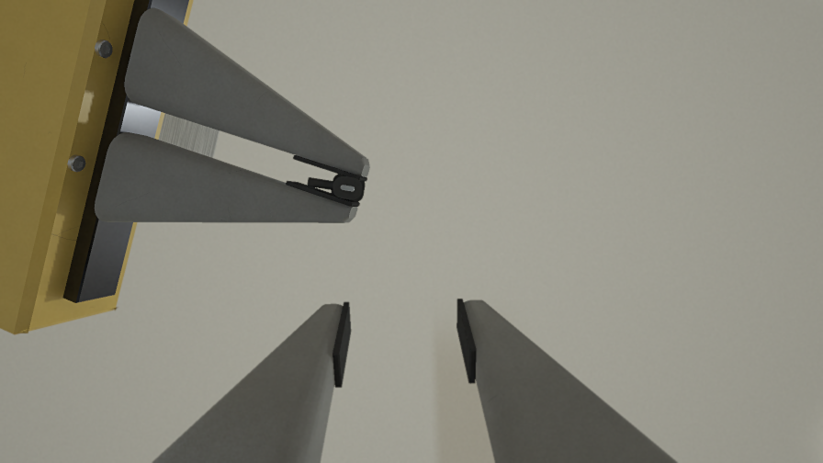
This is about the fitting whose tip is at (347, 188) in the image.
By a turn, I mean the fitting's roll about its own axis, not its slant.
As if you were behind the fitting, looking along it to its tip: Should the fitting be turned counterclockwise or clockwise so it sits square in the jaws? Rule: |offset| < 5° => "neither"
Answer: Counterclockwise
